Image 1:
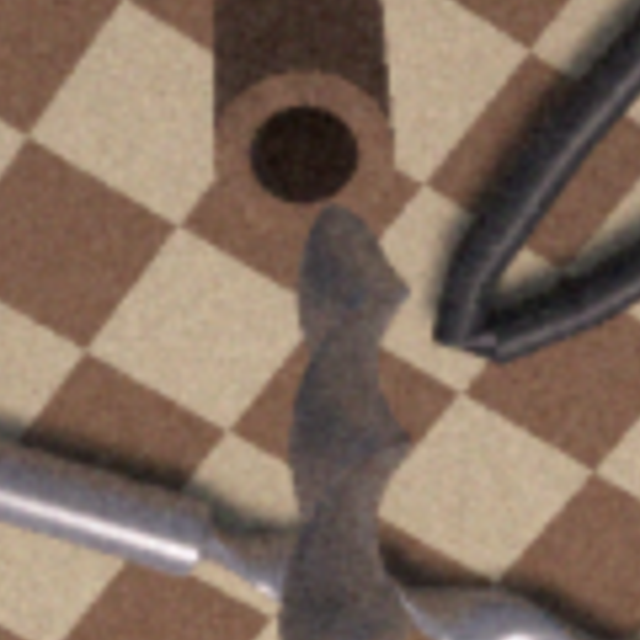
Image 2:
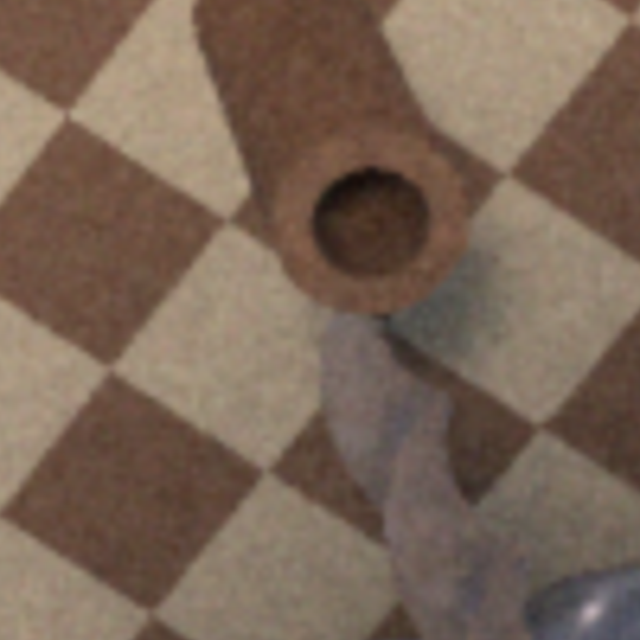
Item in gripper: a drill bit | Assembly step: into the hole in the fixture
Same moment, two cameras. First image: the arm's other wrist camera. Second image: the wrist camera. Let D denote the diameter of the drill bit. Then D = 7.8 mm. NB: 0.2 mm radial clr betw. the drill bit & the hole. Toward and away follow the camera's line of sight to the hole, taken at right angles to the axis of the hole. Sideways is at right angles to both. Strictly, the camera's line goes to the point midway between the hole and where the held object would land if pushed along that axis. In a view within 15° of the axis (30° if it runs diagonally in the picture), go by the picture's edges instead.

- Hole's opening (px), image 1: (303, 155)
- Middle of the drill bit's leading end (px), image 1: (354, 248)
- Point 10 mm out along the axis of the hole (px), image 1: (306, 221)
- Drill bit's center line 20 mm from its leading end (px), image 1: (351, 396)
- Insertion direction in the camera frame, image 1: [-0.04, -0.62, 0.79]
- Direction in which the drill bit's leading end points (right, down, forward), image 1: [0.00, -0.59, 0.81]
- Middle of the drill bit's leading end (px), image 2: (364, 360)
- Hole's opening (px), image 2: (370, 223)
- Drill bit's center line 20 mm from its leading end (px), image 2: (432, 507)
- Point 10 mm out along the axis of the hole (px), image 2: (395, 279)
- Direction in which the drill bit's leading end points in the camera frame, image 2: [0.00, -0.31, 0.95]
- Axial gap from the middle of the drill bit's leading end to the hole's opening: 18.0 mm
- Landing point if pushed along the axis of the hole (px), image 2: (321, 255)
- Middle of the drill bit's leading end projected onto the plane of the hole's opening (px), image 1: (347, 126)
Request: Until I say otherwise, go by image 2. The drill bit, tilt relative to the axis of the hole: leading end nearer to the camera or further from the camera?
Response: Nearer
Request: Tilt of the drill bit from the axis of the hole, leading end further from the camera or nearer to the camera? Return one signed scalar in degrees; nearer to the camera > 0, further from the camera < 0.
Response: 3
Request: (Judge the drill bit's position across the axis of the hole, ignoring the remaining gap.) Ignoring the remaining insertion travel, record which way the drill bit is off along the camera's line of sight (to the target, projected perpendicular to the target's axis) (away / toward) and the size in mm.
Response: Away, 0.8 mm
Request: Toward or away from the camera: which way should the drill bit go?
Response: Toward the camera
